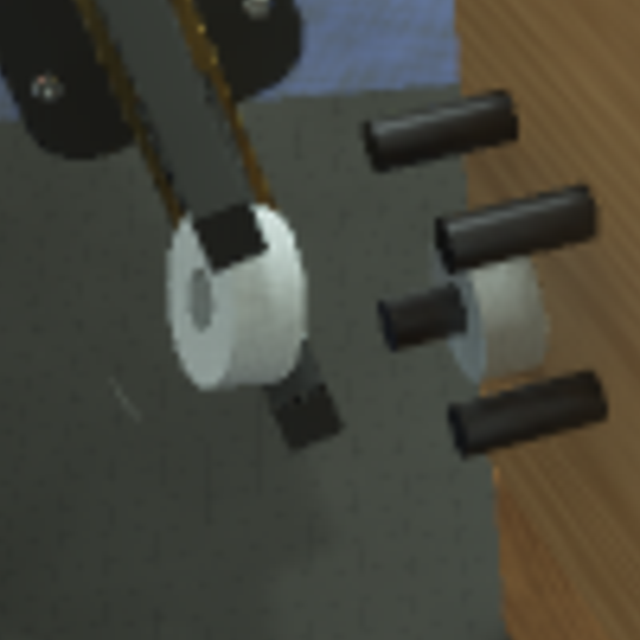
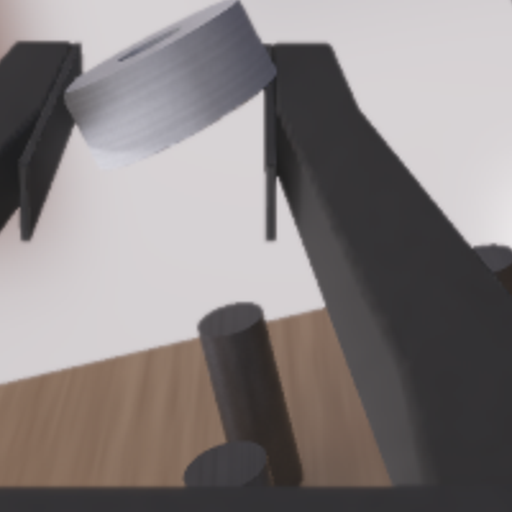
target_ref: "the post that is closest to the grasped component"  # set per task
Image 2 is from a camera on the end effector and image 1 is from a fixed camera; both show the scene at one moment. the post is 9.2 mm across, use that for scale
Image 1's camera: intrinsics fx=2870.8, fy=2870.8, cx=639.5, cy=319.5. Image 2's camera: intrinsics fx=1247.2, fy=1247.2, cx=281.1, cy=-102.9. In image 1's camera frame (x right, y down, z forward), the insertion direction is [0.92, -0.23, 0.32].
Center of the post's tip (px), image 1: (444, 246)
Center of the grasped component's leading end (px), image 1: (270, 295)
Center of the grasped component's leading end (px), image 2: (189, 119)
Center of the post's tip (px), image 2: (230, 318)
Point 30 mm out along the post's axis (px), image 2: (177, 108)
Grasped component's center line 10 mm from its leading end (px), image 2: (154, 52)
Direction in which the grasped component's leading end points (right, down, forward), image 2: [0.46, 0.89, 0.03]
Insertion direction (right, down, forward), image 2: [0.23, 0.97, 0.12]
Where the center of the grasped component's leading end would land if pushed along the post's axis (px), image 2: (238, 316)
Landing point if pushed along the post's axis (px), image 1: (444, 253)
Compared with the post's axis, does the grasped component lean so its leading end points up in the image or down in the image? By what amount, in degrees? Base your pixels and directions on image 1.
Down, 9°
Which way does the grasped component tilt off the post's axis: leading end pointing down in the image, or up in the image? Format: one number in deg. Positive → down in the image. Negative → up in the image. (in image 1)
9
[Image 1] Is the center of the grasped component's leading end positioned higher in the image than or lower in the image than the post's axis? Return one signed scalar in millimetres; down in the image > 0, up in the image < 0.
1.1
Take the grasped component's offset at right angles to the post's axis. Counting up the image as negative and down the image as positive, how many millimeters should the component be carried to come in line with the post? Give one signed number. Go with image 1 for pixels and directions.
-1.1 mm
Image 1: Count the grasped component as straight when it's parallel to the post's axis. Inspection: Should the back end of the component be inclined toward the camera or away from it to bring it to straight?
The back end should be inclined 12° away from the camera.
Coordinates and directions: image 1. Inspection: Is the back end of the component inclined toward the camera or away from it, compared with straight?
The back end is inclined 12° toward the camera.
